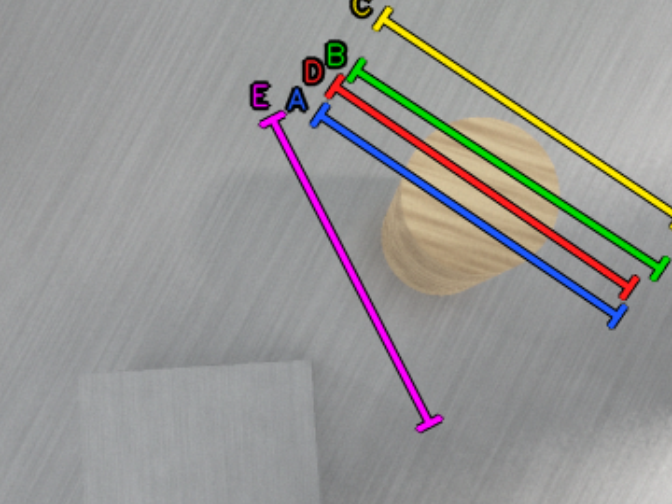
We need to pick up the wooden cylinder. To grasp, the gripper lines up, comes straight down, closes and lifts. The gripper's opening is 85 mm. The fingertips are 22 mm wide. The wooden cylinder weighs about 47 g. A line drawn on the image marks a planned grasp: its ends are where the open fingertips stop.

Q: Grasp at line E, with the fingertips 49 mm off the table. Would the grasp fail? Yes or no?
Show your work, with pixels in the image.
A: Open fingertips: (272, 119) and (429, 423)
Way in: clear.
Between the pads: nothing. They close 2 mm to the side of it.
Answer: Yes
